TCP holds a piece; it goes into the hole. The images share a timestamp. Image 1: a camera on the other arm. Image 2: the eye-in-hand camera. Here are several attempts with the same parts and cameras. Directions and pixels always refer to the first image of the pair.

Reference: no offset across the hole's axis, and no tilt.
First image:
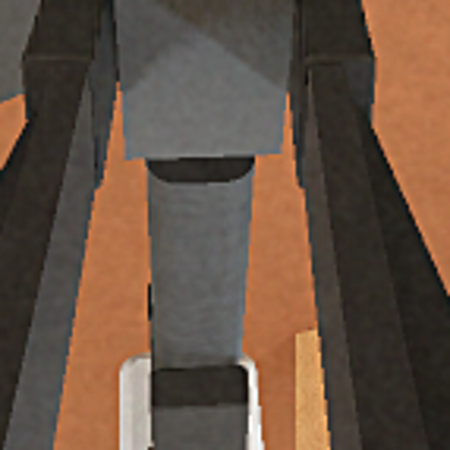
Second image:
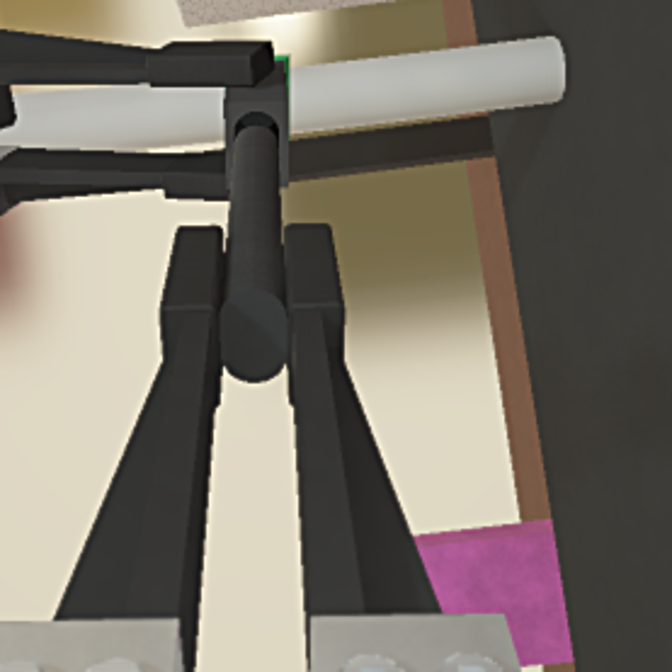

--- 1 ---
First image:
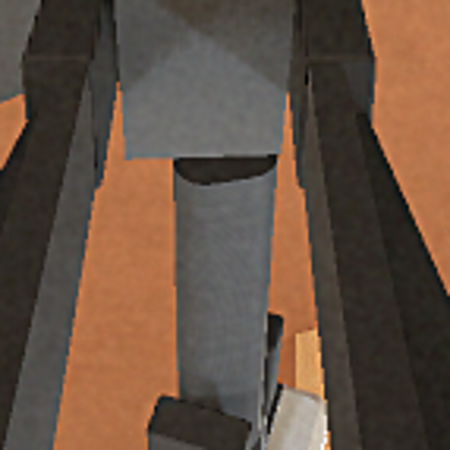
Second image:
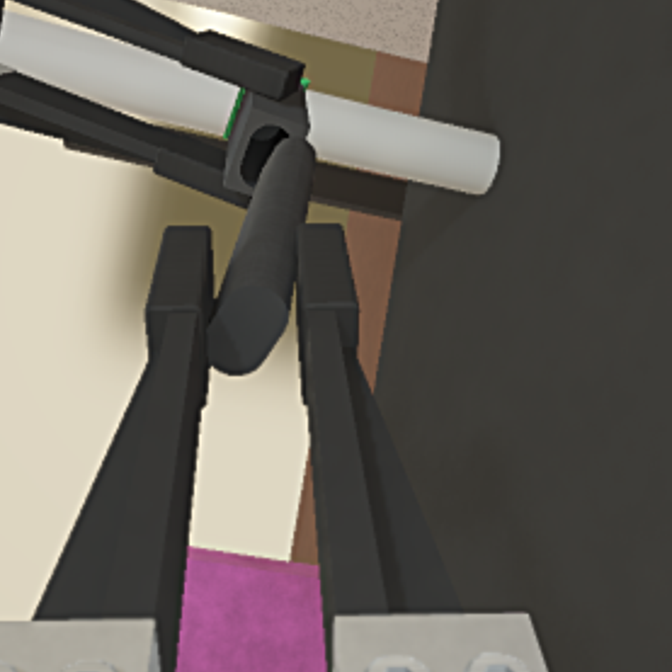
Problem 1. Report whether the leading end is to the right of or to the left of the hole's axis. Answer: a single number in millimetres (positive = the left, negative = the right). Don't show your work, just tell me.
-4
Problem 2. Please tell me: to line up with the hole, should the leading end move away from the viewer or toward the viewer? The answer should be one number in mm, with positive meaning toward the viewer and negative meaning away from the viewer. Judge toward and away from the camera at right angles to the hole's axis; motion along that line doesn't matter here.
4
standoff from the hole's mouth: 16 mm

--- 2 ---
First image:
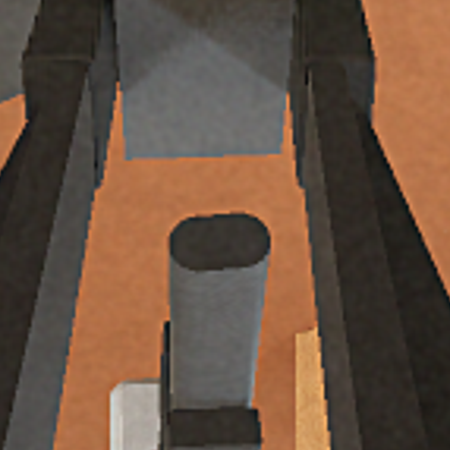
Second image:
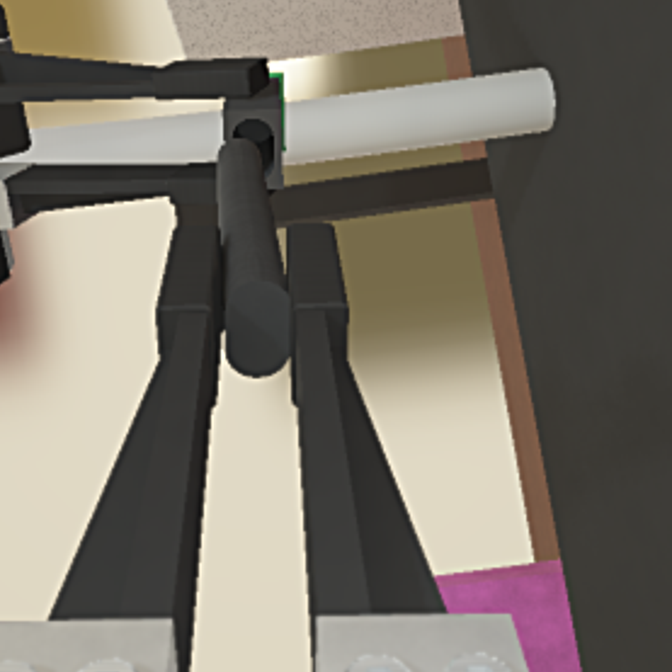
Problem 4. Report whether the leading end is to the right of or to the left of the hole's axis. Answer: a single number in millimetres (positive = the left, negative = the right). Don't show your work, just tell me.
-3
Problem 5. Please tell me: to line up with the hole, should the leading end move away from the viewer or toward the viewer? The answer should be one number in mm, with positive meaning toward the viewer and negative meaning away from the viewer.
-3
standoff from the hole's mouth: 30 mm

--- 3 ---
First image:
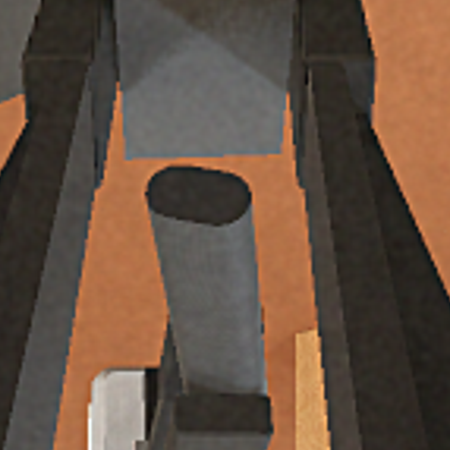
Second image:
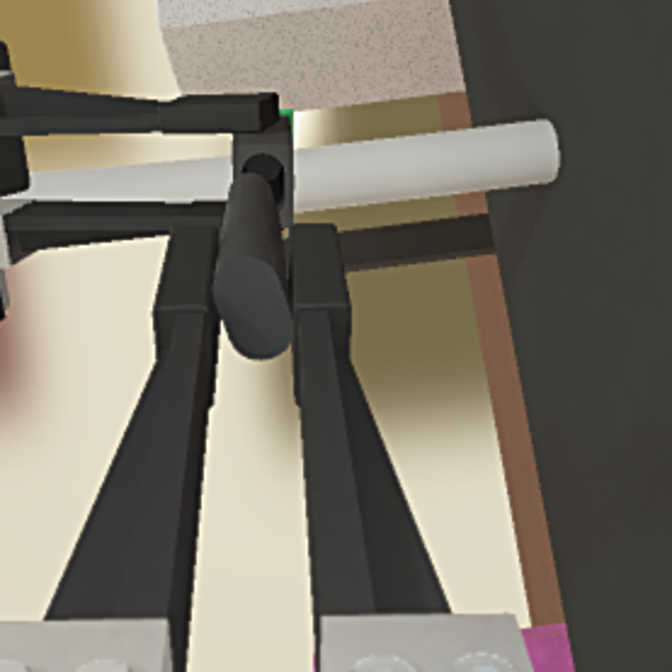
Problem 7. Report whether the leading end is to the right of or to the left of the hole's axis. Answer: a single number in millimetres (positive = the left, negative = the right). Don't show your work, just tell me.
0
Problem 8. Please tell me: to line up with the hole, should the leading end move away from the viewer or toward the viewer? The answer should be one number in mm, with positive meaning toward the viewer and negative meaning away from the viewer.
-2
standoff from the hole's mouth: 17 mm

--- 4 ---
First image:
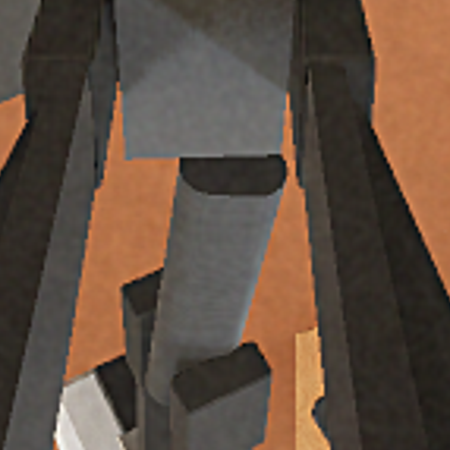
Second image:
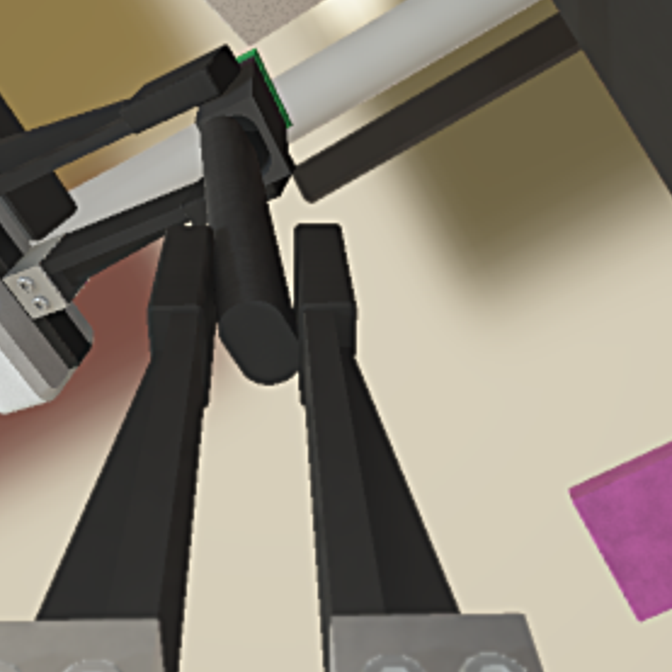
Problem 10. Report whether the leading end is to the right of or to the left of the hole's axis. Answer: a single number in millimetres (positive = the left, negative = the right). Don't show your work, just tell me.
-5
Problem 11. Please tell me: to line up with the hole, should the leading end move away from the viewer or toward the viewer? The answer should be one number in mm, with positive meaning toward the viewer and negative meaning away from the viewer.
-1
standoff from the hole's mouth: 12 mm
